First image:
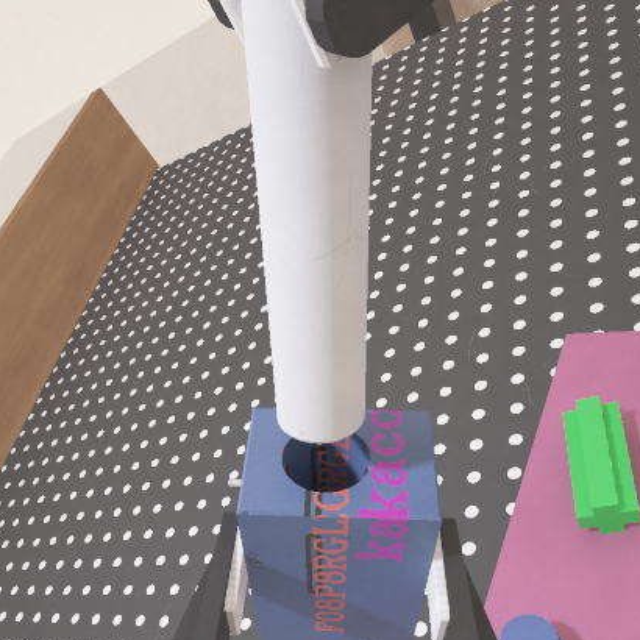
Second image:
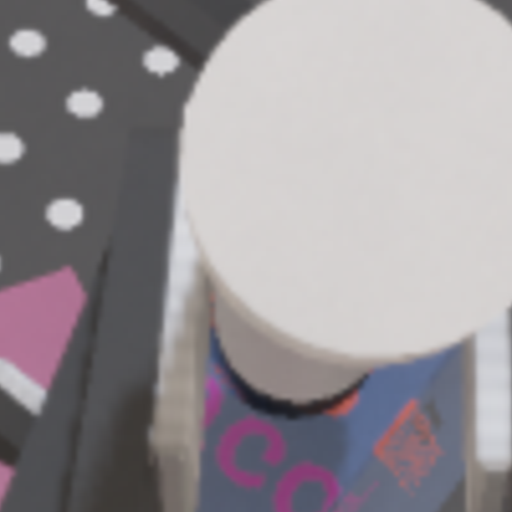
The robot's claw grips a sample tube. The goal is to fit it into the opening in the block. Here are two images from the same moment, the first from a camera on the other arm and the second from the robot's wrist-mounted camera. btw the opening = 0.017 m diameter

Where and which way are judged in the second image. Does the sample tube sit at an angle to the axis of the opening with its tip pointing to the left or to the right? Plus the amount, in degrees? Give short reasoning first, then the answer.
Tip at [300, 316]
50 mm back along its center line: [328, 257]
If it were straight, that would be at [216, 195]
The difference has a component of 109.8 px to the right
At about 14.36 px/mm, that's 109.8 / 14.36 = 7.6 mm
Its rear end leans asin(7.6 / 50) = 9° that way, so its tip points to the left
So: 9° left
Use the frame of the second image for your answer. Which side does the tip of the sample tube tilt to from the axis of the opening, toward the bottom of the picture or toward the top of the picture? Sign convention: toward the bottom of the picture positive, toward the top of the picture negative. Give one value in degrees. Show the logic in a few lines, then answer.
Tip at [300, 316]
50 mm back along its center line: [328, 257]
If it were straight, that would be at [216, 195]
The difference has a component of 63.0 px toward the bottom of the picture
At about 14.19 px/mm, that's 63.0 / 14.19 = 4.4 mm
Its rear end leans asin(4.4 / 50) = 5° that way, so its tip points toward the top of the picture
So: -5
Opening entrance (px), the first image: [326, 457]
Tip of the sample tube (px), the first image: [321, 420]
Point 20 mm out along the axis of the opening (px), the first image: [326, 377]
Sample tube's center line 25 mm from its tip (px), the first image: [316, 288]
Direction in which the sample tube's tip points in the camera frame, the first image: [0.05, 0.77, 0.64]
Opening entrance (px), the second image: [293, 330]
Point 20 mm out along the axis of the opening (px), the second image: [266, 293]
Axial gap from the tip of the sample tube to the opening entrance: 8.7 mm
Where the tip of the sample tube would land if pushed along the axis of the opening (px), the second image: [310, 331]
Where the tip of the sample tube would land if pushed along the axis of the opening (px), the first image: [321, 452]
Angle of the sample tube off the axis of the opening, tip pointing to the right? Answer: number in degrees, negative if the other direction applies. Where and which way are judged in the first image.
+1
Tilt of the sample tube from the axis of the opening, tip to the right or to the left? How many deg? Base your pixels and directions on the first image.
1° right
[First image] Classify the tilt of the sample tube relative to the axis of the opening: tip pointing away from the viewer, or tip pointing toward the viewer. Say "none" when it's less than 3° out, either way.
Toward
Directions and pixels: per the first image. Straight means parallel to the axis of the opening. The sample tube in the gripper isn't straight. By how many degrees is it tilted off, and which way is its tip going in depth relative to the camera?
10°, tip toward the camera
